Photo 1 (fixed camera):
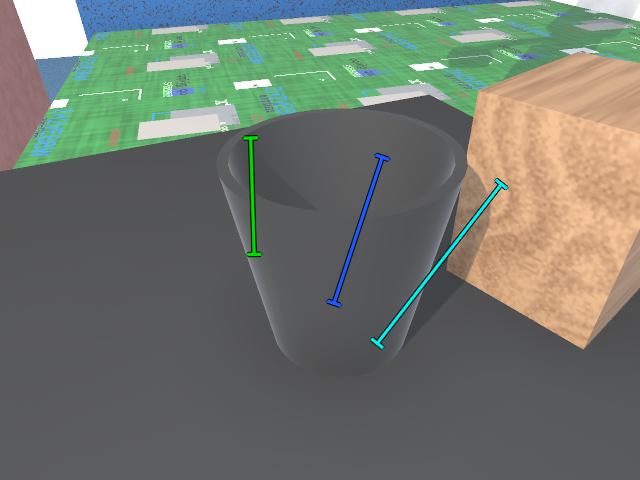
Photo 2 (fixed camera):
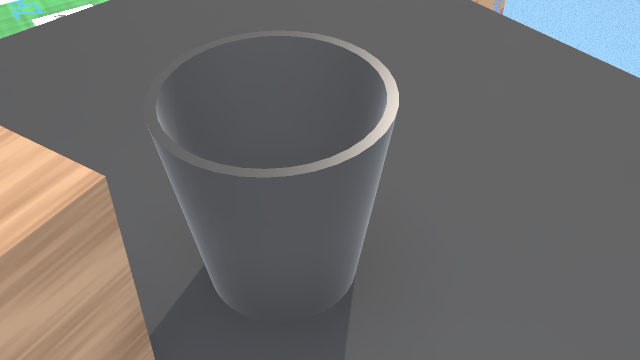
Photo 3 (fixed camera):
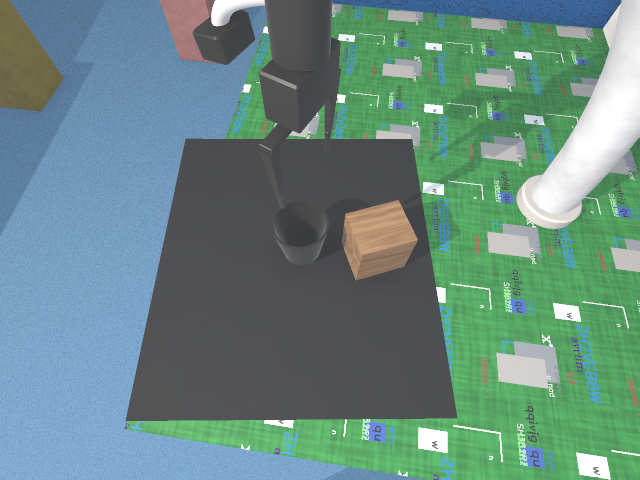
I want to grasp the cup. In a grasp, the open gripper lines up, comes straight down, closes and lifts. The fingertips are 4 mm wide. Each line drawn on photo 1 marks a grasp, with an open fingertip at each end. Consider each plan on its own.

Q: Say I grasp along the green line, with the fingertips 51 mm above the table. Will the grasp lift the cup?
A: No

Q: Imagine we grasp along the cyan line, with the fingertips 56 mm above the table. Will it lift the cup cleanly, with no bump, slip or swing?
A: No.
